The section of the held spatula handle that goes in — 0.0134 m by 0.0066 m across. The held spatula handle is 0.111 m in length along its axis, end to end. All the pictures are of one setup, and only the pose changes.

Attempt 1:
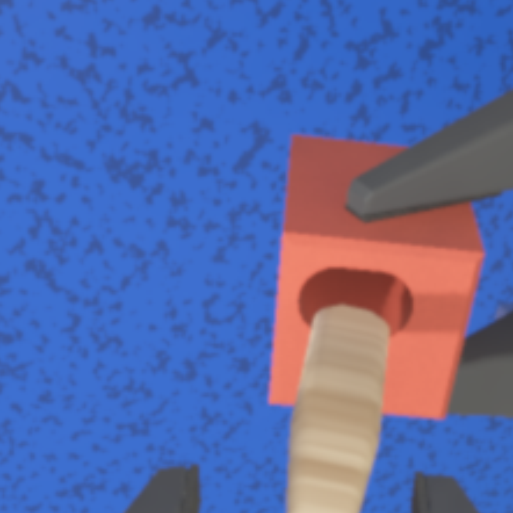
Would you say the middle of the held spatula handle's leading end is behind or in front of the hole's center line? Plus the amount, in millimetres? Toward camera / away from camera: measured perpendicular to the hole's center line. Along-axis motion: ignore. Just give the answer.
Behind, 1.6 mm
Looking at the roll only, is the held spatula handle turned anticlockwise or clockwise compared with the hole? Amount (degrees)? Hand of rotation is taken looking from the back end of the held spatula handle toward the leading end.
Clockwise, 4 degrees
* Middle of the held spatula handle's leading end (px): (353, 317)
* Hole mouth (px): (355, 304)
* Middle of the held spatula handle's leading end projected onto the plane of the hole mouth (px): (352, 313)

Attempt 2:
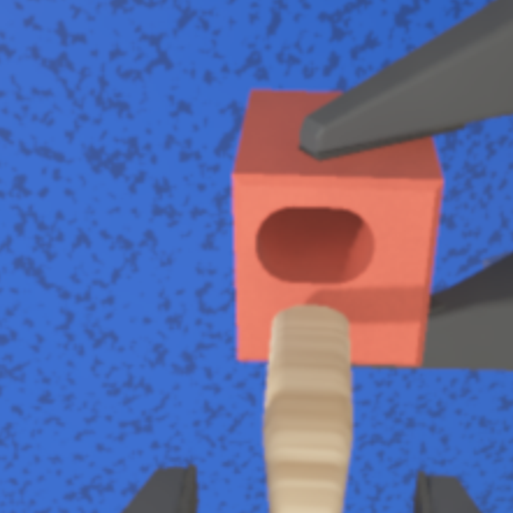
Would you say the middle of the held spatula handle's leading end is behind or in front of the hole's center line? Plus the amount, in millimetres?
Behind, 11.5 mm
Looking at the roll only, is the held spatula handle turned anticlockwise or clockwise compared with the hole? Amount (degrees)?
Clockwise, 1 degree
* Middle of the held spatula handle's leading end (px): (311, 315)
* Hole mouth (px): (314, 246)
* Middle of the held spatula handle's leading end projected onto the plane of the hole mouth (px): (311, 307)

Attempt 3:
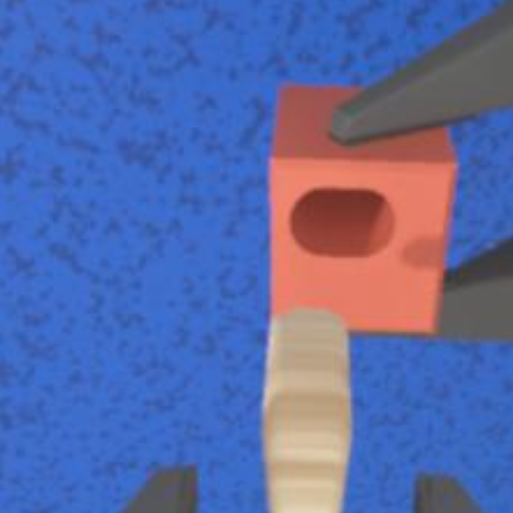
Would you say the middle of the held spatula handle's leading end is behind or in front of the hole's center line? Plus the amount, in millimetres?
Behind, 7.1 mm
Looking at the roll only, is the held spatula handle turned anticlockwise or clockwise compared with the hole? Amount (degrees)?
0 degrees
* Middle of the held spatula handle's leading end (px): (309, 318)
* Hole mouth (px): (342, 223)
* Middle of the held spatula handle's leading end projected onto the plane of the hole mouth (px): (311, 258)

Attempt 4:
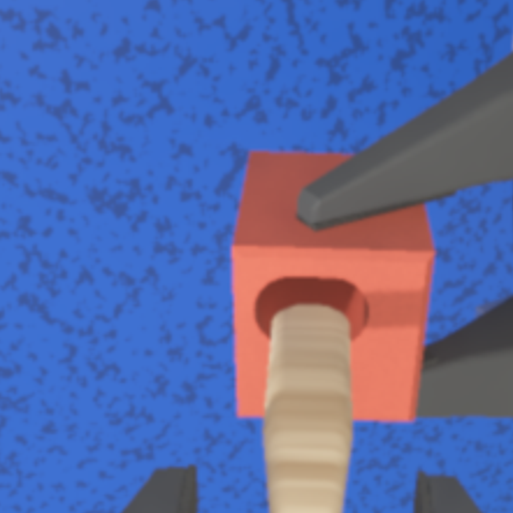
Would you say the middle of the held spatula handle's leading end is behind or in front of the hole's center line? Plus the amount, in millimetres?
0.0 mm
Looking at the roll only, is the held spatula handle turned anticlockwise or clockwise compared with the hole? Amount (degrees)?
0 degrees
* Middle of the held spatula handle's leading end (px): (311, 315)
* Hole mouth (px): (311, 312)
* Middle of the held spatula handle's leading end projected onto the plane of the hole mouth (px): (311, 312)
